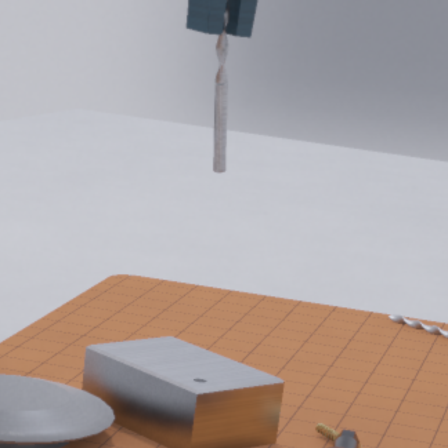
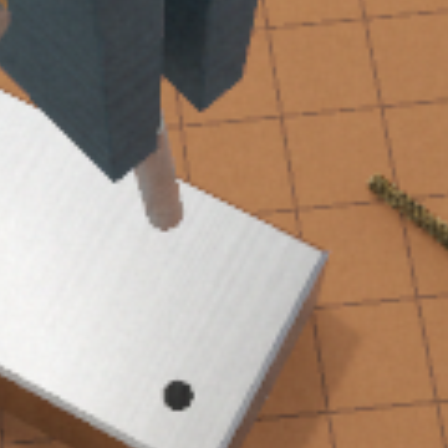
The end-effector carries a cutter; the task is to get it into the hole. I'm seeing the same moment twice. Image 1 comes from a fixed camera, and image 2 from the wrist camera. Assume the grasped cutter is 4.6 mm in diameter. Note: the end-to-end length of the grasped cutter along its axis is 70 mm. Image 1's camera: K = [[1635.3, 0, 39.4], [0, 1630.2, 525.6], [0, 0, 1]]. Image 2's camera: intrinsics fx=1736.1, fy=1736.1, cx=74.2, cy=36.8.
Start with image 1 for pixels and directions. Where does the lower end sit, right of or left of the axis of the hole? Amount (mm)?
2 mm left

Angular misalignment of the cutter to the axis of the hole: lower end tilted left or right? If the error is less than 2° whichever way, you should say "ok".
Right

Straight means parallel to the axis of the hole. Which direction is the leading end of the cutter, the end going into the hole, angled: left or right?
right

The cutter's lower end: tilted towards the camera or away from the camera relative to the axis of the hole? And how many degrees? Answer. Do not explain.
1.9° away

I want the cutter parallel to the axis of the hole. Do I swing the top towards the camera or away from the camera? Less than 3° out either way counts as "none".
none

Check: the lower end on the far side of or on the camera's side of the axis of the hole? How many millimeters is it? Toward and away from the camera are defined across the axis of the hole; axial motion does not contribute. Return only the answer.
1 mm to the far side
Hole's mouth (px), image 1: [200, 380]
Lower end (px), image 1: [219, 171]
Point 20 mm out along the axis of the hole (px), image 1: [206, 329]
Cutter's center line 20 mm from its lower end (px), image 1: [220, 115]
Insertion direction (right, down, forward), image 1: [-0.08, 0.93, 0.36]
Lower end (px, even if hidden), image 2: [165, 213]
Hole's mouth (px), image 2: [177, 395]
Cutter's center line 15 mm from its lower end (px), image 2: [155, 172]
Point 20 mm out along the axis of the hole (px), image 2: [179, 358]
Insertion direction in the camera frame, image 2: [0.04, 0.46, 0.89]
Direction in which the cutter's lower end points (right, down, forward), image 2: [0.12, 0.41, 0.91]
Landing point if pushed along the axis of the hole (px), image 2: [163, 394]
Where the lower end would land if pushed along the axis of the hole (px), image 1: [194, 379]

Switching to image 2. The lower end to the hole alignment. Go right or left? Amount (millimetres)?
2 mm right
